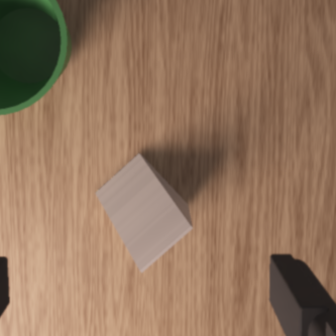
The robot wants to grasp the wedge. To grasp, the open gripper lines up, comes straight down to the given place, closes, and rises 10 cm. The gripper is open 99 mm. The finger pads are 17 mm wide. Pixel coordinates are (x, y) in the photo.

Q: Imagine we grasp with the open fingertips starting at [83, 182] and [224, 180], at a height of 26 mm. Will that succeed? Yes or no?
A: No
